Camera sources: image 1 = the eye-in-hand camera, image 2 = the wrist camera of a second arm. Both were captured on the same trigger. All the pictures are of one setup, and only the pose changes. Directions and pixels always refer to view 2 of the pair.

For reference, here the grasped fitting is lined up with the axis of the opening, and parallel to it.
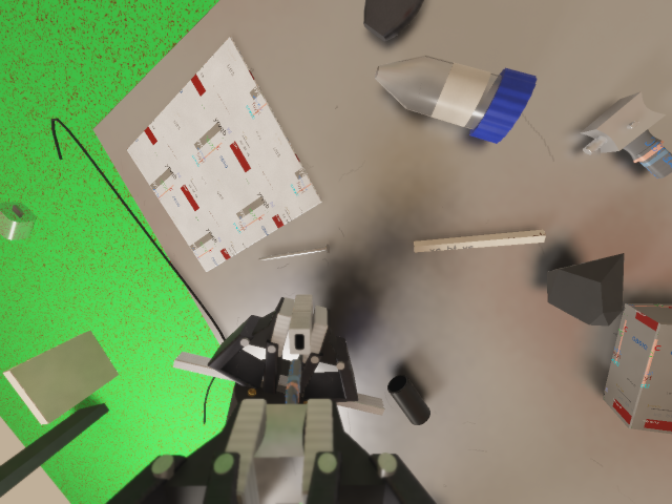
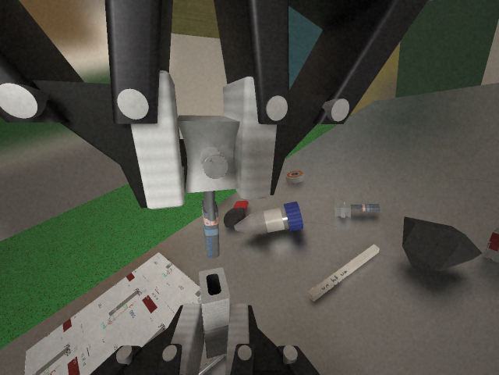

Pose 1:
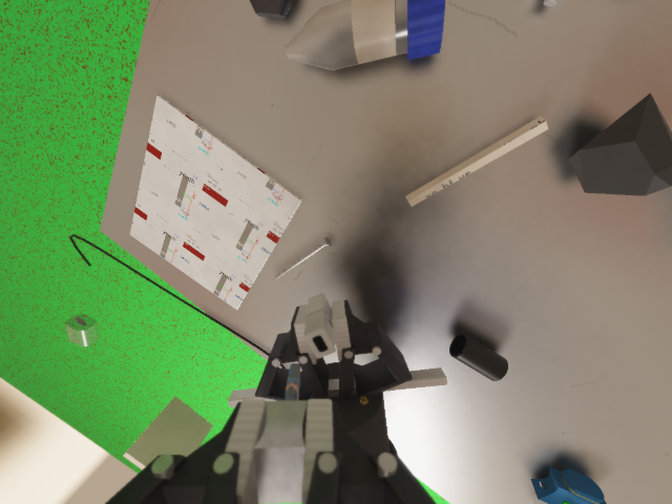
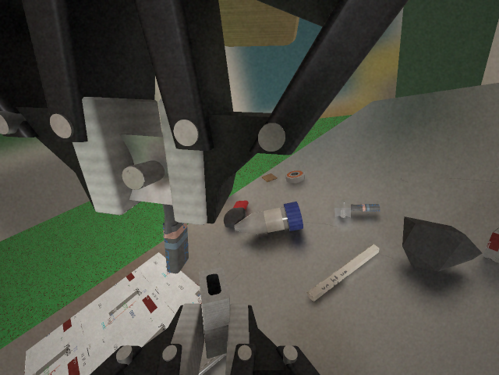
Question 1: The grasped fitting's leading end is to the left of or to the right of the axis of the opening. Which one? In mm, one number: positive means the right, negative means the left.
-11.6

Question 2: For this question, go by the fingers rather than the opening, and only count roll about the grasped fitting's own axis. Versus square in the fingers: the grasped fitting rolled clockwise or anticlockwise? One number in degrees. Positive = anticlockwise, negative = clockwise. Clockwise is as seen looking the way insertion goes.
0

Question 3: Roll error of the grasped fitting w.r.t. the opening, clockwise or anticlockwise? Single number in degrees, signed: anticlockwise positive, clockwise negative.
-25

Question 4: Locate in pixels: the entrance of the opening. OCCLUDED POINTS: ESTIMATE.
(213, 283)

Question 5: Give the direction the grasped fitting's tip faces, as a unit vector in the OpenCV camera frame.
[-0.06, 0.94, 0.33]
